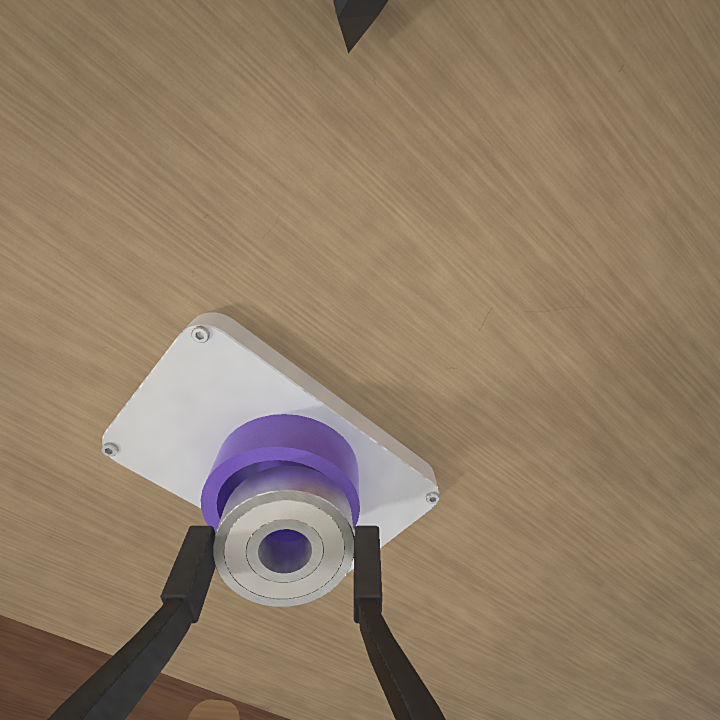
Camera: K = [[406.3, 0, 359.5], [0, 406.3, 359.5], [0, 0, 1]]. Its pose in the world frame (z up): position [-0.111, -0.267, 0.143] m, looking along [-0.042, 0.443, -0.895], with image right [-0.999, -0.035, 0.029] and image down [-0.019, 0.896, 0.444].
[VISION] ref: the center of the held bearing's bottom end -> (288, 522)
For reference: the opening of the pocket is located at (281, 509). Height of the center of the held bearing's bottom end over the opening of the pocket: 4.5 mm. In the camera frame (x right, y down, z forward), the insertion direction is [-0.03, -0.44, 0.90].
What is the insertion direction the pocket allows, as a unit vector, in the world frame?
[0.00, 0.00, -1.00]
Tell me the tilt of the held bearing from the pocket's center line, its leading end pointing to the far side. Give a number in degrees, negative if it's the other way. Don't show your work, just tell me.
11
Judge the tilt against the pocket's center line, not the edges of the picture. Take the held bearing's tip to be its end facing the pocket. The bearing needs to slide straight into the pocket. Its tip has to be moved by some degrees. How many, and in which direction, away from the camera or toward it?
11 degrees, toward the camera.
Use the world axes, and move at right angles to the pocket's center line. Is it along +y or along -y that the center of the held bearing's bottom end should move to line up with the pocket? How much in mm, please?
1.3 mm -y
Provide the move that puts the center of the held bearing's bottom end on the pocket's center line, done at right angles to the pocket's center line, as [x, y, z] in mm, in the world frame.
[3.1, -1.3, 0.0]
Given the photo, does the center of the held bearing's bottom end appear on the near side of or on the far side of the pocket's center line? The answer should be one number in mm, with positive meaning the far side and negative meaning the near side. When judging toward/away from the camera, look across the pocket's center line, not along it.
0.7
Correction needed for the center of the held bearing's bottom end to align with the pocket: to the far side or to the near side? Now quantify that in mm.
0.7 mm to the near side
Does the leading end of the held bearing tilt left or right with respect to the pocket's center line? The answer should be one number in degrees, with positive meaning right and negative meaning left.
-2
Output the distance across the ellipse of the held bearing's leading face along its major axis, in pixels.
129
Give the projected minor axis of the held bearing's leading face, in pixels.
107
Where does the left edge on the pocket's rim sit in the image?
(216, 501)
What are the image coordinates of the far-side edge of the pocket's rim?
(274, 552)
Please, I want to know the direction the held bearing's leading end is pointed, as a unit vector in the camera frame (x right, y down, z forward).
[-0.10, -0.28, 0.95]
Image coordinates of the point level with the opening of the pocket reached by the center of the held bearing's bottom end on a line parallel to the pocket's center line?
(289, 512)
